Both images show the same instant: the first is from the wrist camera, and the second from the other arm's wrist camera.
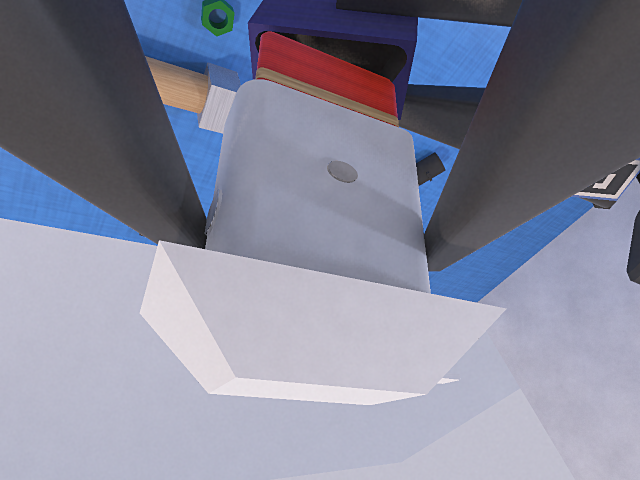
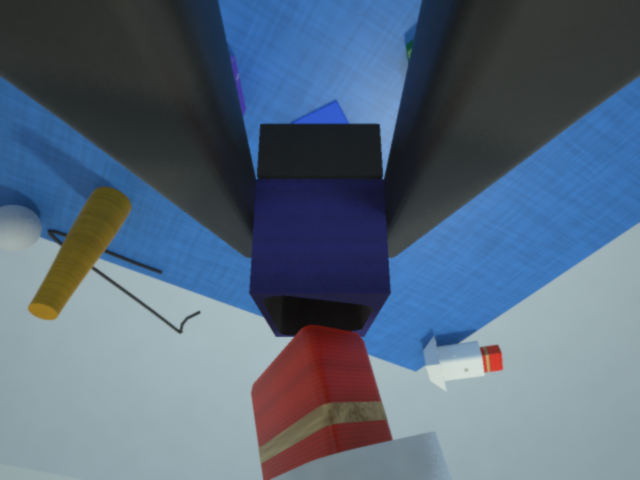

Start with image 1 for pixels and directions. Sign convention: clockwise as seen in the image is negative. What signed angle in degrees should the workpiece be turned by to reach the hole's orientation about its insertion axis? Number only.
24

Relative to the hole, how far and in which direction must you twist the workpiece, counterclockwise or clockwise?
Twist it 24° counterclockwise.
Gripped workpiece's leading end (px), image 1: (321, 78)
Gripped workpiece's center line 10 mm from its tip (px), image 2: (318, 410)

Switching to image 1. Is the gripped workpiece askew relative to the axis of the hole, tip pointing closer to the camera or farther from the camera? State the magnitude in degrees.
11 degrees closer

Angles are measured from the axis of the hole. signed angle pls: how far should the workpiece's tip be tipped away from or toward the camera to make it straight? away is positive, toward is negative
+11°

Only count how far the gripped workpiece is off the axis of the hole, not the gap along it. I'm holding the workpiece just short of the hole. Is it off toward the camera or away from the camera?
It's off toward the camera.
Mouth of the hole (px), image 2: (320, 320)
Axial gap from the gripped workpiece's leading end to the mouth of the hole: 7 mm
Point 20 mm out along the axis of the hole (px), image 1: (315, 116)
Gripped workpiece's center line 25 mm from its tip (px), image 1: (319, 159)
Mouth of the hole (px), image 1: (328, 74)
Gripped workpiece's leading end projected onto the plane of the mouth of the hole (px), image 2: (307, 320)

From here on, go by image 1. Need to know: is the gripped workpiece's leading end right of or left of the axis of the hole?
Left

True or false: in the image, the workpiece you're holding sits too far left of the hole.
True
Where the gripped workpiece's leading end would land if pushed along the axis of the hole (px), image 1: (325, 64)
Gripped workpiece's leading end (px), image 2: (307, 357)

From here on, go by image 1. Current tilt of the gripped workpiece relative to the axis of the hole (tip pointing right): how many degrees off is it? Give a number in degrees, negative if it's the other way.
-12
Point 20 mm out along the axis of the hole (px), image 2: (320, 430)

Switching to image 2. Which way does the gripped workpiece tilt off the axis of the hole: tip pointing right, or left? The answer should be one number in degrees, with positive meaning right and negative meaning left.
-13
